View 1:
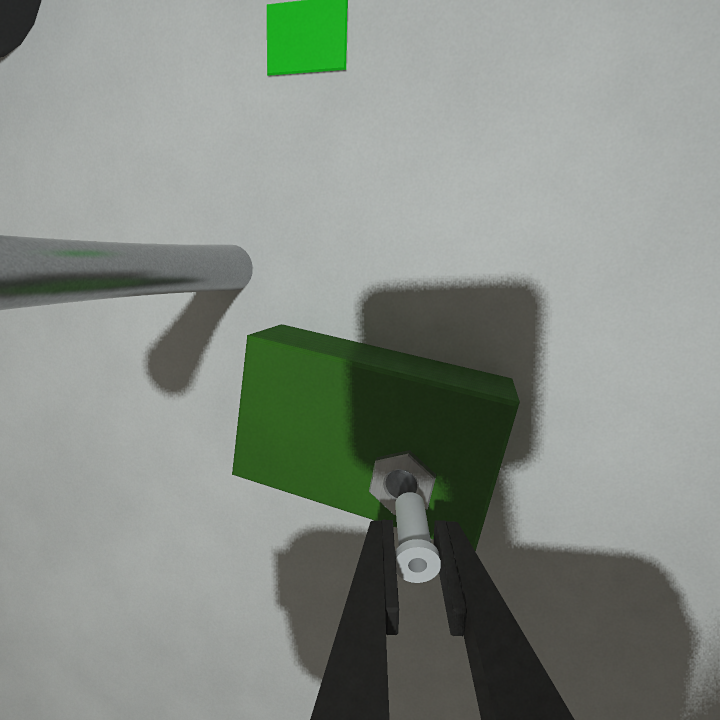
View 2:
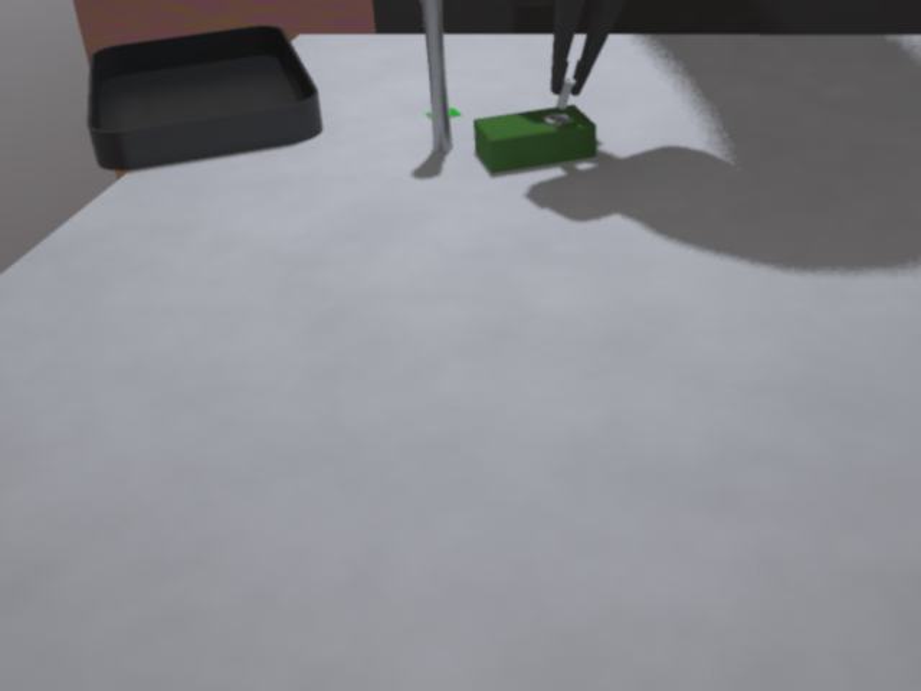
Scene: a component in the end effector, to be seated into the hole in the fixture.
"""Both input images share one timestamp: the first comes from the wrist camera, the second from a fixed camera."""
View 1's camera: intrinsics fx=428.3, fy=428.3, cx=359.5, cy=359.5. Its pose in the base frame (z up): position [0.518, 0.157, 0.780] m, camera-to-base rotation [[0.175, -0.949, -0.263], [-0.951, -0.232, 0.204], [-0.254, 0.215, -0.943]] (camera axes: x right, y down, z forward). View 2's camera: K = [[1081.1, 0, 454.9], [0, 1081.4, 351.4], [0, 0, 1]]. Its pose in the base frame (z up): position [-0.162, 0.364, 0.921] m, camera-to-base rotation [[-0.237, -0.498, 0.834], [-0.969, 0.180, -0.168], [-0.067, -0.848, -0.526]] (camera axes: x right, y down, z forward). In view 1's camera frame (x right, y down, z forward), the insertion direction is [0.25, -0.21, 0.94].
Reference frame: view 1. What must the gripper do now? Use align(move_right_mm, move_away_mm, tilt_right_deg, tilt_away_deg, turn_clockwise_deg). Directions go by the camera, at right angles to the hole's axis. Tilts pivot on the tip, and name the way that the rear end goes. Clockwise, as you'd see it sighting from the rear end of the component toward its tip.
align(-3.2, 0.3, -15, -4, 0)
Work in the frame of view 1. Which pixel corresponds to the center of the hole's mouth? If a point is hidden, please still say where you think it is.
(401, 485)
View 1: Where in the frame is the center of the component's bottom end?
(409, 504)
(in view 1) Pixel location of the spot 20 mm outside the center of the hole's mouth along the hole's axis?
(384, 534)
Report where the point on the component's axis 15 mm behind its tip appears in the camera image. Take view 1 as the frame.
(416, 554)
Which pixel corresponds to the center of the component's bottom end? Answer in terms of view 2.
(561, 106)
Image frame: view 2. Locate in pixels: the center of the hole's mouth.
(556, 118)
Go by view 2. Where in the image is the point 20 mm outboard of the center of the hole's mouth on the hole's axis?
(555, 86)
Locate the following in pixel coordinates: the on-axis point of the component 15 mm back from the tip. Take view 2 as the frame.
(567, 83)
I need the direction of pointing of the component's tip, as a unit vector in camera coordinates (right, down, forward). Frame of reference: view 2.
[-0.20, 0.82, 0.54]
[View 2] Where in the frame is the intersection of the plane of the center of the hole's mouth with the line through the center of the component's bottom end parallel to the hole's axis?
(561, 117)
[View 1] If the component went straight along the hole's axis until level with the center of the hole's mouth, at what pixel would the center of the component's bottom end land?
(413, 489)
